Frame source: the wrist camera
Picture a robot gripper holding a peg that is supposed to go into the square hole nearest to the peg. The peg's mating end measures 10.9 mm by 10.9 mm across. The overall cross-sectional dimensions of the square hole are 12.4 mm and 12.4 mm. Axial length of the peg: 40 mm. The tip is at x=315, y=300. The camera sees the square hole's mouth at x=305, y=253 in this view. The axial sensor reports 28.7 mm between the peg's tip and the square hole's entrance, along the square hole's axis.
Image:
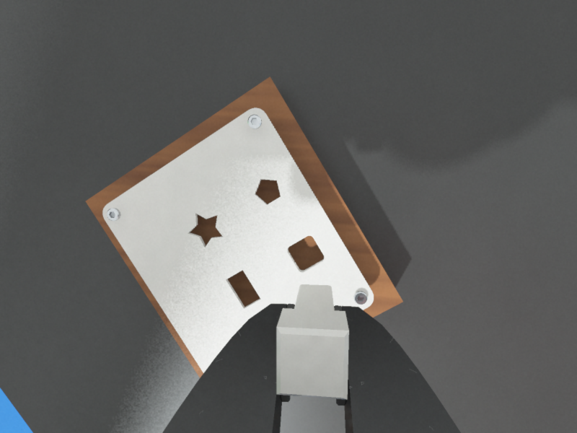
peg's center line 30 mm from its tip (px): x=313, y=343
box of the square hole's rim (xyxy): [285, 234, 326, 273]
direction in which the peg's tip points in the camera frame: [0.10, -0.08, 0.99]
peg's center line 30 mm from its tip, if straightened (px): x=314, y=347
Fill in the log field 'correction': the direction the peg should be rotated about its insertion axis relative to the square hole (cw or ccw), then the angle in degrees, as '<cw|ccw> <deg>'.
ccw 31.5
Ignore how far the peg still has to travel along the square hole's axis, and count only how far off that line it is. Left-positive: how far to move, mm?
4.8 mm
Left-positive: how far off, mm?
-4.8 mm
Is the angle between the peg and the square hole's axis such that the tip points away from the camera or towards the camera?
away
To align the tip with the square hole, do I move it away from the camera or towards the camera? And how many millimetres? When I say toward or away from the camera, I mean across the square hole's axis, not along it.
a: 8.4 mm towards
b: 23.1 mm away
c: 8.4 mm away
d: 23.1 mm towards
a
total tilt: 2.3 degrees
